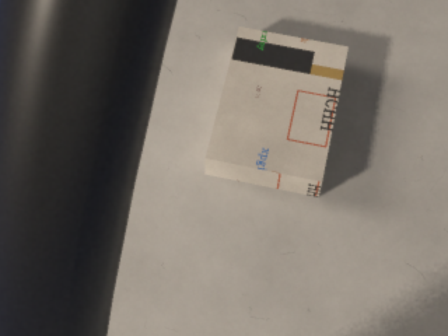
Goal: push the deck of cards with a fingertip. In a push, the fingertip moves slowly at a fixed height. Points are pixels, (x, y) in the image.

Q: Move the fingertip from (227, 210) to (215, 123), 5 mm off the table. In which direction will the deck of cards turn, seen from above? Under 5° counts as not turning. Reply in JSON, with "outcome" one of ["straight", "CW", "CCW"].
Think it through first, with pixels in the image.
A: In the image, it goes mostly up.
The center of mass is at (277, 109).
The push's line passes left of the center of mass.
Pushing up, left of the center of mass, turns it clockwise.
Answer: {"outcome": "CW"}
